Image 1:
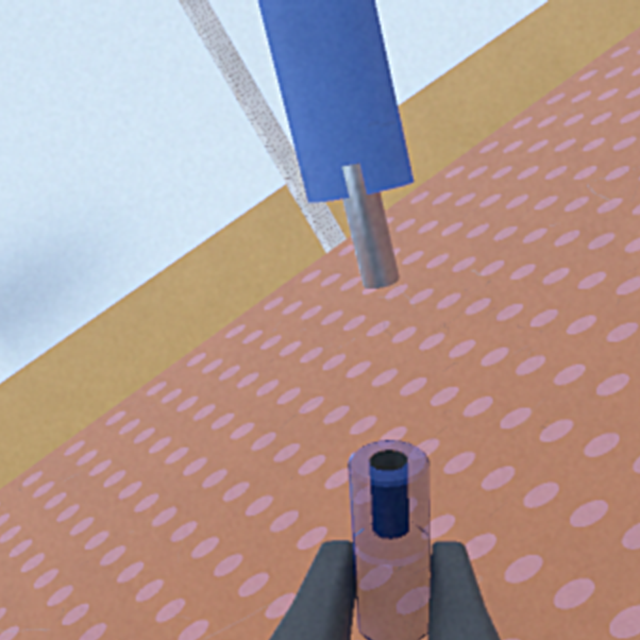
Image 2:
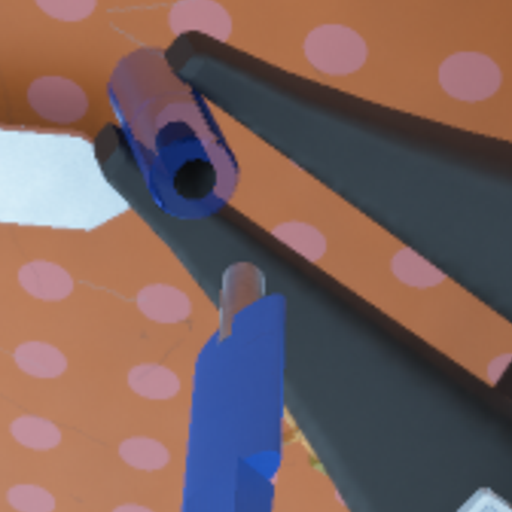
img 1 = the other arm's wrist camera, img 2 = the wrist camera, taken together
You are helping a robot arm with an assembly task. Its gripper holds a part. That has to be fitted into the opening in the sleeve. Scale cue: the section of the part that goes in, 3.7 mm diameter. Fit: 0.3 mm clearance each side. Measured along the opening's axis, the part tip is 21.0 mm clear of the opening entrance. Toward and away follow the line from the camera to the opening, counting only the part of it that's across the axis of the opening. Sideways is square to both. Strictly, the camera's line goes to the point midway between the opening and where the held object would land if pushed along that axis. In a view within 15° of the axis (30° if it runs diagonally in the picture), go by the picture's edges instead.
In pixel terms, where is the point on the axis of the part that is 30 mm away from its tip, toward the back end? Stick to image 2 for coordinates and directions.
(231, 477)
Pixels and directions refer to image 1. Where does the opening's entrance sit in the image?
(388, 460)
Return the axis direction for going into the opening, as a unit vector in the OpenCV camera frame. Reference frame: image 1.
[0.01, 0.81, 0.59]
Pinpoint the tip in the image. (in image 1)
(381, 282)
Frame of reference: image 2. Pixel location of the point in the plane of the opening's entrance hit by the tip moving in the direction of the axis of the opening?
(195, 179)
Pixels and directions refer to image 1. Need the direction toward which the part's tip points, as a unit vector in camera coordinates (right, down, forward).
[0.20, 0.88, 0.43]
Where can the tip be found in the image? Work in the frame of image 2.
(243, 279)
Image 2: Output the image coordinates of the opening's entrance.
(195, 179)
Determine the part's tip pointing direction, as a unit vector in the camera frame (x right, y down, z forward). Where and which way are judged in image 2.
[0.00, -0.59, 0.81]
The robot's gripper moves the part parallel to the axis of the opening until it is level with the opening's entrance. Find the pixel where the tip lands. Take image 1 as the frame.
(388, 460)
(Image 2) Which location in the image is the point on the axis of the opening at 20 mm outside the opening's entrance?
(241, 274)
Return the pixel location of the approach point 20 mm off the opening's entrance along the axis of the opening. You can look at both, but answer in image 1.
(382, 292)
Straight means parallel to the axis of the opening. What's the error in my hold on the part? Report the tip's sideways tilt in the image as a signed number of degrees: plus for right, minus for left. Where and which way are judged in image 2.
14°
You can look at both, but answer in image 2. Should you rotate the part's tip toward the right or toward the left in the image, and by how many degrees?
Toward the left, 14°
